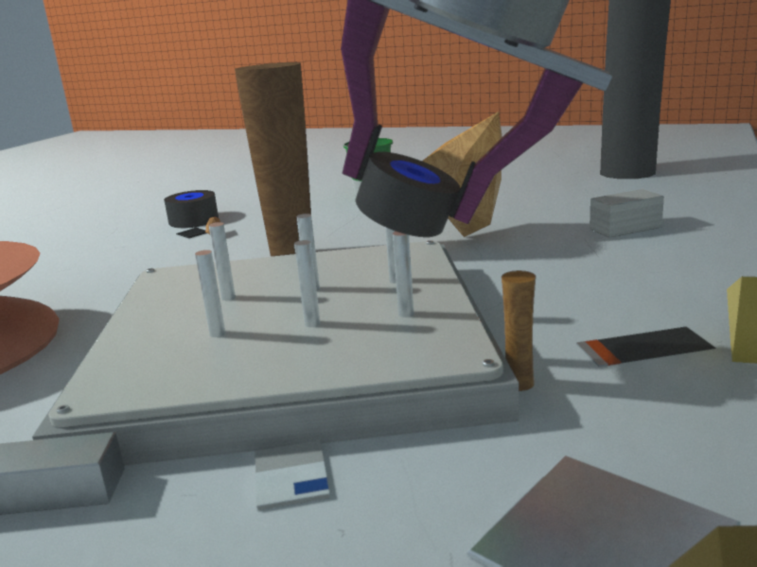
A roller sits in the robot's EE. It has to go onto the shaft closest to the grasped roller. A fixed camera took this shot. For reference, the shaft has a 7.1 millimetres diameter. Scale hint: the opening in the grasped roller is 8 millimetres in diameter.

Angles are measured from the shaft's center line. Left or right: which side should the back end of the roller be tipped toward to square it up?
Left
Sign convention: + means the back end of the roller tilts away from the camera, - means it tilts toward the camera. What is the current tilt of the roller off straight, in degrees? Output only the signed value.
-5
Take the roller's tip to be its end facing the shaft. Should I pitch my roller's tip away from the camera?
No.
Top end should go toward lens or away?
away
